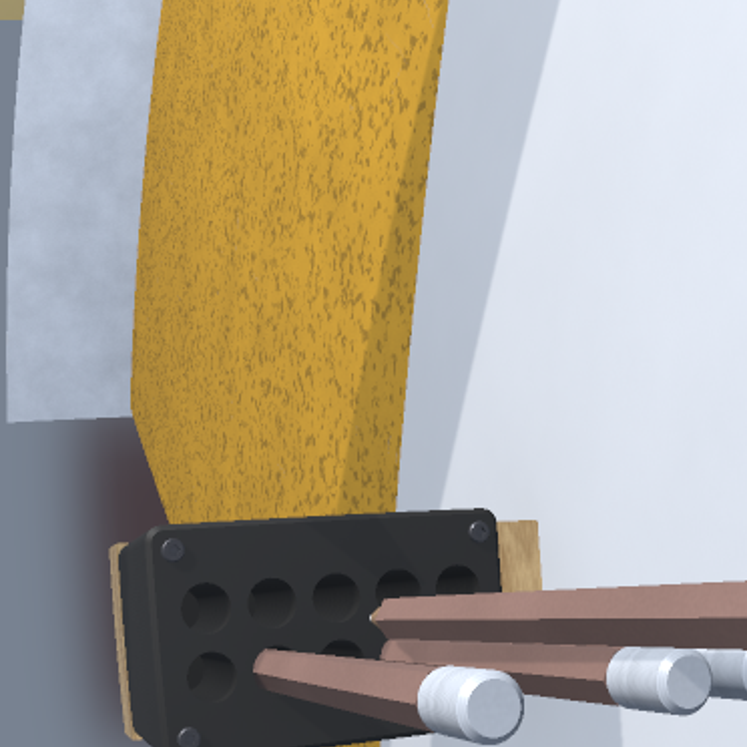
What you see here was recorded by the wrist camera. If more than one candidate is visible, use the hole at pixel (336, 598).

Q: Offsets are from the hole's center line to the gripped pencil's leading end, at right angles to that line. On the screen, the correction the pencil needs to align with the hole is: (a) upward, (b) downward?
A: (a) upward

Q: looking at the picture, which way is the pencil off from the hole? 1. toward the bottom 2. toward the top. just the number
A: 1

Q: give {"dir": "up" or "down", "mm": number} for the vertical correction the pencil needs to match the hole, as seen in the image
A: {"dir": "up", "mm": 4.6}

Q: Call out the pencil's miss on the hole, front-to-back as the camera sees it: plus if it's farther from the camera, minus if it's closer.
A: +5.4 mm

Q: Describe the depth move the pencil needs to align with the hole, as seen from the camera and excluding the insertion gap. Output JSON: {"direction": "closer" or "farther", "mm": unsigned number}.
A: {"direction": "closer", "mm": 5.4}

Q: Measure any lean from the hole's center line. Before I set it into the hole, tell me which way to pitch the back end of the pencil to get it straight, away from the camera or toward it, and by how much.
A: Toward the camera by 3°

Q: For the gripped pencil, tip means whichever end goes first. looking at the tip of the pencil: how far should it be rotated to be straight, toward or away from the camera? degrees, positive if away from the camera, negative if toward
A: +3°

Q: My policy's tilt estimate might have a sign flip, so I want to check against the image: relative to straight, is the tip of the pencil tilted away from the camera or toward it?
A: The tip is tilted toward the camera.
